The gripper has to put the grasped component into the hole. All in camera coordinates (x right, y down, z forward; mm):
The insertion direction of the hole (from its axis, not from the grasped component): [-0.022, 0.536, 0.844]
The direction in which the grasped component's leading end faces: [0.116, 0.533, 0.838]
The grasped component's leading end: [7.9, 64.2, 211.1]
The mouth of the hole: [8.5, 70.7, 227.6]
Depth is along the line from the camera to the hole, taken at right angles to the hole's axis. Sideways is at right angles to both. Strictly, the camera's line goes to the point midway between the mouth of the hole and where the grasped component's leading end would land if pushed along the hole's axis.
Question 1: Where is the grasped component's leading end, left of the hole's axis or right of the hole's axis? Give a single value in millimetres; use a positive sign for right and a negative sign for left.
-0.2

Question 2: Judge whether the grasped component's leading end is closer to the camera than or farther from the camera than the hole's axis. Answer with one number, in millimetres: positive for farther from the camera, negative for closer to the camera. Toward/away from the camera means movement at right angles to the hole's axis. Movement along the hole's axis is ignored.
-3.5

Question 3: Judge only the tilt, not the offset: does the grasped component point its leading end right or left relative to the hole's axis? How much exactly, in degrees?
8 degrees right
